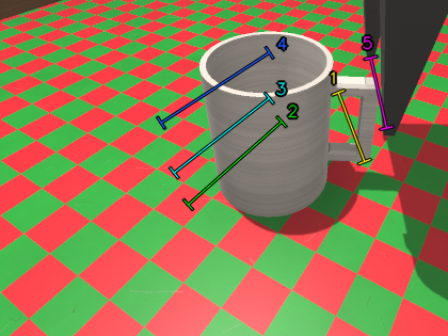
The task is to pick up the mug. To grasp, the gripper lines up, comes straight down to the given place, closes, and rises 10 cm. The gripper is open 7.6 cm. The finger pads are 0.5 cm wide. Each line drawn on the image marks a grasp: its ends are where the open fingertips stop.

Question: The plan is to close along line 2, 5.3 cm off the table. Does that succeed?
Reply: Yes.
